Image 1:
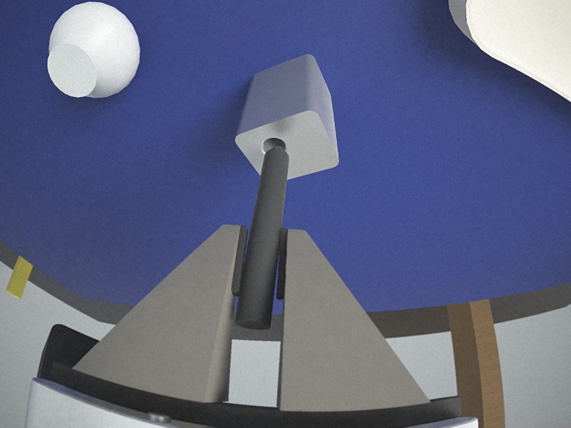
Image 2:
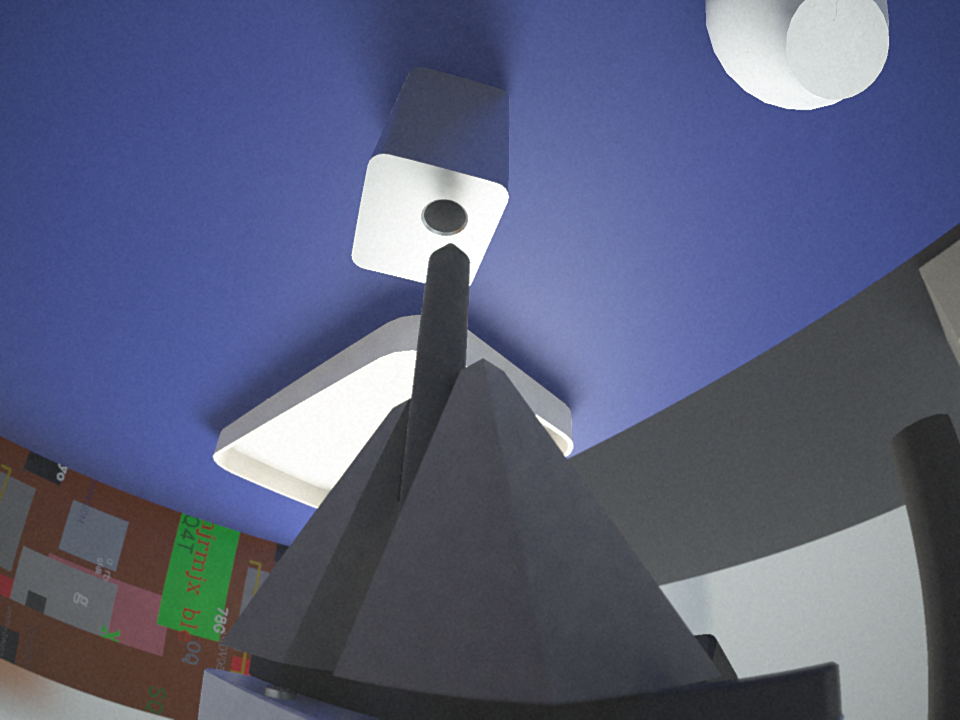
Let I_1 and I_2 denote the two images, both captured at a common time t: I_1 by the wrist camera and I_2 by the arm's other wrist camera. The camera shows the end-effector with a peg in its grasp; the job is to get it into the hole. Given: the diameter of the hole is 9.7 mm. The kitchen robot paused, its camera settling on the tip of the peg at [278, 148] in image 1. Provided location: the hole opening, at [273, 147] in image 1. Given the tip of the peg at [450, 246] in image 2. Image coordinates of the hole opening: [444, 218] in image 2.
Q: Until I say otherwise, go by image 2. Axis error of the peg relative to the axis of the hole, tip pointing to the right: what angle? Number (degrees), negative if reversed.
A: -2
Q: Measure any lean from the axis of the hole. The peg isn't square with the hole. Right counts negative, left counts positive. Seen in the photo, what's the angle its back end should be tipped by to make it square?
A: 2°
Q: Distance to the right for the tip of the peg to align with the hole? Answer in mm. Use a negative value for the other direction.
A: -2
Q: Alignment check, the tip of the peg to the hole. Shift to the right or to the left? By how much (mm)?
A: Left, 2 mm
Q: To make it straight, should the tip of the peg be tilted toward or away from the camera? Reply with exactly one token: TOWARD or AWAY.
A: TOWARD
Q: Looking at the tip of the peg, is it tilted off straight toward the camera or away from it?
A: Away
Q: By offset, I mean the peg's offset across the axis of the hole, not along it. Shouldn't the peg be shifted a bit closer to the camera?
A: Yes
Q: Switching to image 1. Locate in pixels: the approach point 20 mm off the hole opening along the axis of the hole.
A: [269, 184]
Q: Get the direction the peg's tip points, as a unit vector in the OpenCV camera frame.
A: [0.09, -0.81, 0.59]
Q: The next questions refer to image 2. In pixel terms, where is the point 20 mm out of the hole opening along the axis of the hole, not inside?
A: [434, 279]
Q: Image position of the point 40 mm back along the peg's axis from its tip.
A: [438, 394]
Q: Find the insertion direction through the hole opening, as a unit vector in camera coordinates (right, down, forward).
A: [0.05, -0.81, 0.58]
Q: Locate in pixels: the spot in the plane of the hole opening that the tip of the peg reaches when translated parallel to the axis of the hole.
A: [452, 233]
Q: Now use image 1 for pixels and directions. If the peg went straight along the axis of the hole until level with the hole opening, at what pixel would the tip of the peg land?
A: [279, 140]
